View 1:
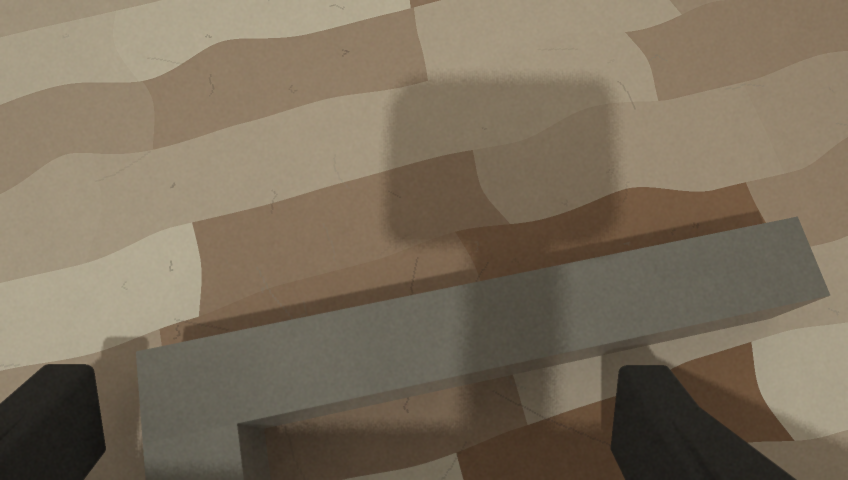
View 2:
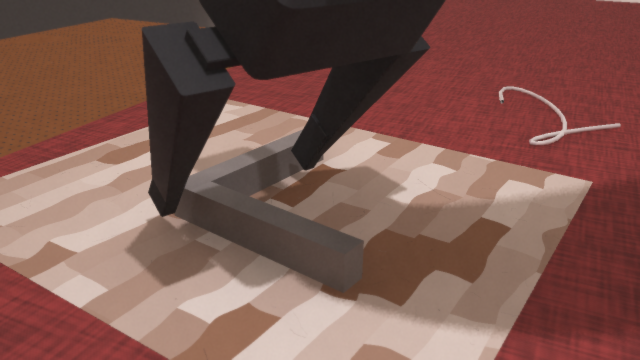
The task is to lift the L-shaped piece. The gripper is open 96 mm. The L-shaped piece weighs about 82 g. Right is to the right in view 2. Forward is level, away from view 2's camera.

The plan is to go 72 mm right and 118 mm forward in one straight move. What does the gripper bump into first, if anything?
The L-shaped piece
